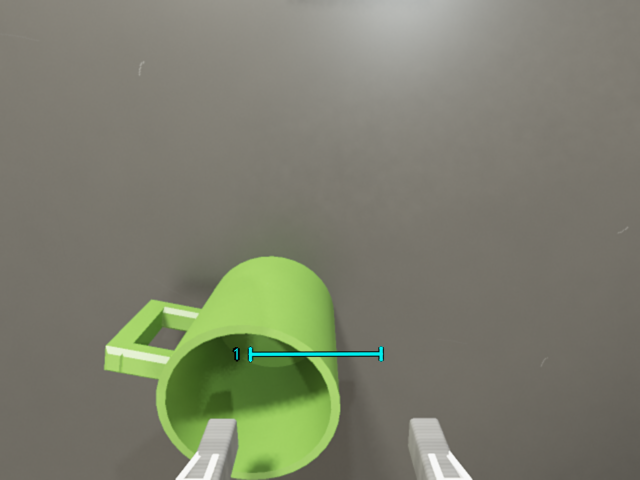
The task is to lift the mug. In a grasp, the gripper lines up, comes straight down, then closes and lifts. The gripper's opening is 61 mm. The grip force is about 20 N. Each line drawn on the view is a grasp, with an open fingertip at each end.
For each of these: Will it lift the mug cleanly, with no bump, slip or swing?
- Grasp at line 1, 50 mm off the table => Yes.
